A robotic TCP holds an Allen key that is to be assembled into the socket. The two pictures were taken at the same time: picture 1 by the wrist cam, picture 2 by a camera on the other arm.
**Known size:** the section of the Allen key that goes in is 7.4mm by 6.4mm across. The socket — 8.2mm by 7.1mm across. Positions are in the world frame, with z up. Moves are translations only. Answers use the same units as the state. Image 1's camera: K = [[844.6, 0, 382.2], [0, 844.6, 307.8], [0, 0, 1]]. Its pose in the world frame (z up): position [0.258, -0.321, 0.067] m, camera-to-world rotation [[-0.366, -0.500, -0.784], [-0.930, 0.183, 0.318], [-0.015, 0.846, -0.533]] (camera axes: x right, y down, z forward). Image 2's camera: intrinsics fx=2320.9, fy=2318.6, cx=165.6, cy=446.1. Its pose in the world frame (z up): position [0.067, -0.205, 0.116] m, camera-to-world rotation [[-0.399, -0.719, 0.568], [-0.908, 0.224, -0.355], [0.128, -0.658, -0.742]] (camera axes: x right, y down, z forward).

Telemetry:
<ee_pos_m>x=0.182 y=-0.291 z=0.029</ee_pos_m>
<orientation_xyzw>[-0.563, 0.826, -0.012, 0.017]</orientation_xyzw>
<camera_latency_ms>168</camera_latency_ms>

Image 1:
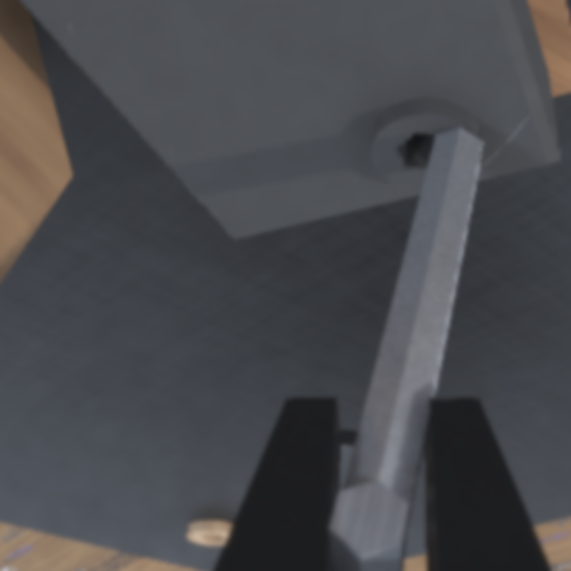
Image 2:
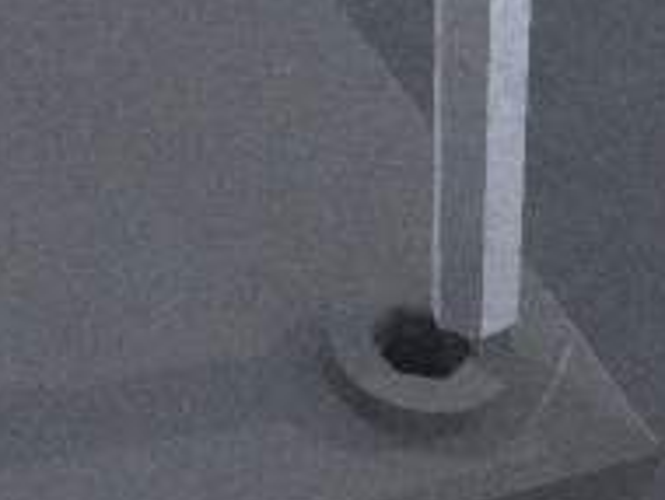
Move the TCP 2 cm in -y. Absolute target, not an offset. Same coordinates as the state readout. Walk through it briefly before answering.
Now at x=0.182 y=-0.291 z=0.029
Move by x=0.000 y=-0.020 z=0.000
x: 0.182 + 0.000 = 0.182
y: -0.291 - 0.020 = -0.311
z: 0.029 + 0.000 = 0.029
=> x=0.182 y=-0.311 z=0.029
